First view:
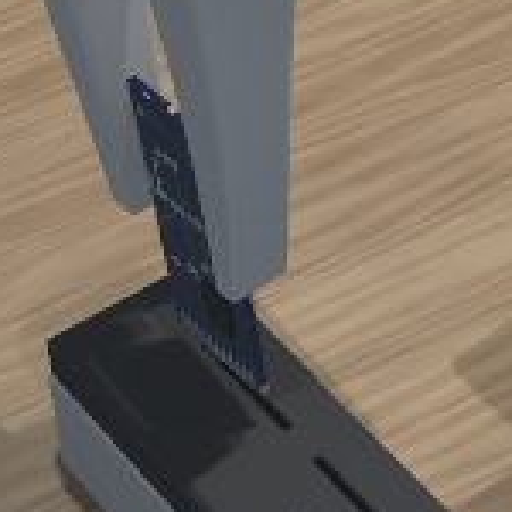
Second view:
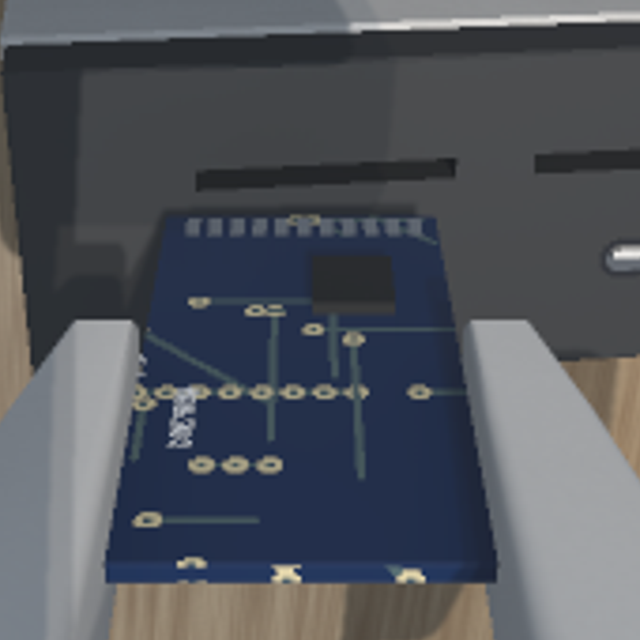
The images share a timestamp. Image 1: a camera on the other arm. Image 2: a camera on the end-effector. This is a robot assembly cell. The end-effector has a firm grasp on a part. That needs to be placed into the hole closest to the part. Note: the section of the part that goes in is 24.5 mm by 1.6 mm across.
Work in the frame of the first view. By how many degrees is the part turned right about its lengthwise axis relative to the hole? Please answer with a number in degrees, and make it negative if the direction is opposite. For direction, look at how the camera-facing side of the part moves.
0.0
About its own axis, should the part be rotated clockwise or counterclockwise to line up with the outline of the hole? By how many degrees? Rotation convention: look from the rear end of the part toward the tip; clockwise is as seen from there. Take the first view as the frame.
0.0 degrees
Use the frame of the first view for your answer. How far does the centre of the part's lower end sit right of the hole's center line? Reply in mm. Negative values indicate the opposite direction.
-3.8
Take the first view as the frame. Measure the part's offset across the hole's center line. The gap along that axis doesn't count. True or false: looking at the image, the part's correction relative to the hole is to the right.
True
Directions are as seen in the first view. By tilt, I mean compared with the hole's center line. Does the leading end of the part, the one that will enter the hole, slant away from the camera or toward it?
toward
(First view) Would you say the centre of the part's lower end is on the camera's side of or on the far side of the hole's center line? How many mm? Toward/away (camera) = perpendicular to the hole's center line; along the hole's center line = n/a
Far side, 1.4 mm
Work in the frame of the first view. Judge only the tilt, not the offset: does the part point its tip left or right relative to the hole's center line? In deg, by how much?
Right, 6.4 degrees
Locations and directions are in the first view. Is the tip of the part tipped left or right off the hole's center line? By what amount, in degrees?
Right, 6.4 degrees
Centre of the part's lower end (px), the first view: [222, 355]
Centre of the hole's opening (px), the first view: [245, 384]
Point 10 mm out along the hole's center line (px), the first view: [244, 345]
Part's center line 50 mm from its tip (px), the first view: [176, 116]
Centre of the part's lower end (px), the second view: [301, 223]
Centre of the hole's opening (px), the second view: [327, 174]
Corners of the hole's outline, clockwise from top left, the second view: [195, 170], [456, 158], [455, 178], [196, 191]
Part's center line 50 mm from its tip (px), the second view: [301, 568]
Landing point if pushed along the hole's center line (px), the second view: [293, 199]
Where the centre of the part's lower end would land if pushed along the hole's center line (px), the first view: [223, 378]
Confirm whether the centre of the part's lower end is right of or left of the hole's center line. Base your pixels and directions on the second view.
Left
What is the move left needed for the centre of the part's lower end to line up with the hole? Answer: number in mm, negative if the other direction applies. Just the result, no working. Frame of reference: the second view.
-3.9
